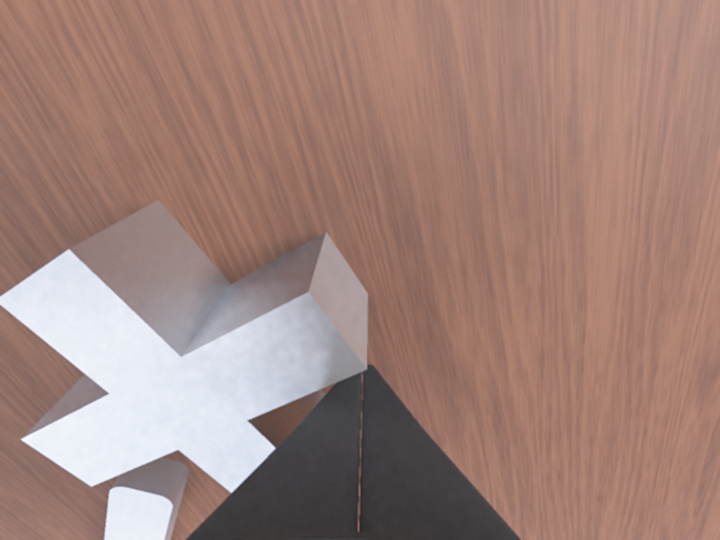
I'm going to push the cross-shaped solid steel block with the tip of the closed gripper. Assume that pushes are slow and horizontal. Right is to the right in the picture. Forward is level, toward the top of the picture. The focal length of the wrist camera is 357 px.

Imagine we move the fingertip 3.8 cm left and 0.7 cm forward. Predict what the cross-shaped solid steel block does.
It slides along with almost no turn.

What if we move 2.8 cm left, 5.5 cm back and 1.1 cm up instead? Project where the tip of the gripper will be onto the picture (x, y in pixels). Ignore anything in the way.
[278, 527]

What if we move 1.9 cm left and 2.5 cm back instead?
[303, 438]

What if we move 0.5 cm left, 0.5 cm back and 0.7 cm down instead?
[346, 379]
